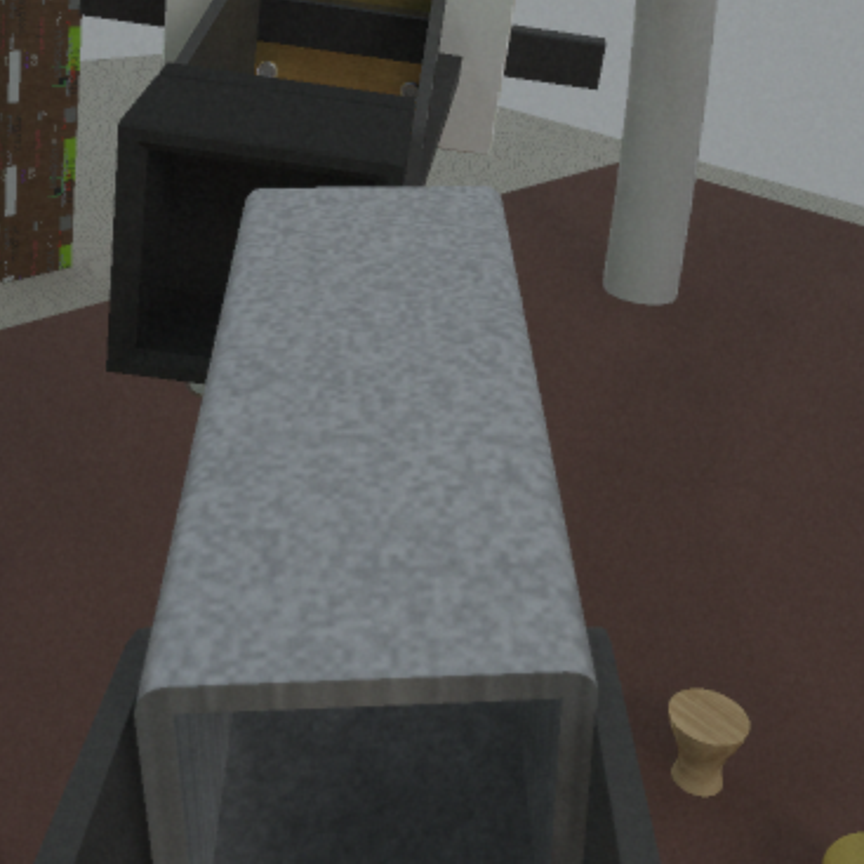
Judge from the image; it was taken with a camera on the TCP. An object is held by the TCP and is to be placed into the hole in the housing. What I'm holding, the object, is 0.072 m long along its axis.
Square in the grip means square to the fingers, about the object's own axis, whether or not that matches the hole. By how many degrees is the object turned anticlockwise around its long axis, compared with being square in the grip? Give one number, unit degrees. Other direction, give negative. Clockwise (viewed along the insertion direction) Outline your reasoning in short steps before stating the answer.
Across its tip, its midline runs from (250, 300) to (498, 296)
Square in the fingers, that would run from (250, 300) to (498, 295)
So it's rolled about 0°
Final answer: 0
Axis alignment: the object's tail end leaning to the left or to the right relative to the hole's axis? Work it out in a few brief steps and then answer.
Tip at (375, 298)
50 mm back along its center line: (373, 606)
If it were straight, that would be at (326, 578)
The difference has a component of 53.7 px to the right
At about 11.82 px/mm, that's 53.7 / 11.82 = 4.5 mm
Its tail end leans asin(4.5 / 50) = 5° that way, so its tip points to the left
Final answer: right
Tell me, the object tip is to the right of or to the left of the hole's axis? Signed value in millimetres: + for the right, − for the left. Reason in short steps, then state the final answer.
Tip at (375, 298), hole at (250, 271)
Gap along the axis ≈ 20.8 mm
Pushed straight in, it lands at (388, 226)
Its miss has a component of 120.0 px to the right
Scale that way ≈ 7.29 px/mm
Offset = 120.0 / 7.29 = 16.5 mm
Final answer: +16.5
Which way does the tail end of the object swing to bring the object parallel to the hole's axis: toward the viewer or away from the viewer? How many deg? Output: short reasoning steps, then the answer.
Tip at (375, 298)
50 mm back along its center line: (373, 606)
If it were straight, that would be at (326, 578)
The difference has a component of 17.0 px away from the viewer
At about 9.64 px/mm, that's 17.0 / 9.64 = 1.8 mm
Its tail end leans asin(1.8 / 50) = 2° that way, so its tip points toward the viewer
Final answer: toward, 2°
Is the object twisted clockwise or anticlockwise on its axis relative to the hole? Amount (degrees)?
anticlockwise, 7°
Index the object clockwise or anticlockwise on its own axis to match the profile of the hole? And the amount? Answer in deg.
clockwise, 7°
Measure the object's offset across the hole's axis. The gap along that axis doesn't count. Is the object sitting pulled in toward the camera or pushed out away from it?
Pulled in toward the camera, 12.3 mm.
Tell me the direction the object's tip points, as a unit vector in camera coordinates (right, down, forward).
[-0.07, -0.41, 0.91]
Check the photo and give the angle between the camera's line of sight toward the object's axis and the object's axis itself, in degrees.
31°
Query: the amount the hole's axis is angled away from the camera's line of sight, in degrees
29°
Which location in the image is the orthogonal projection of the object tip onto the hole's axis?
(220, 348)
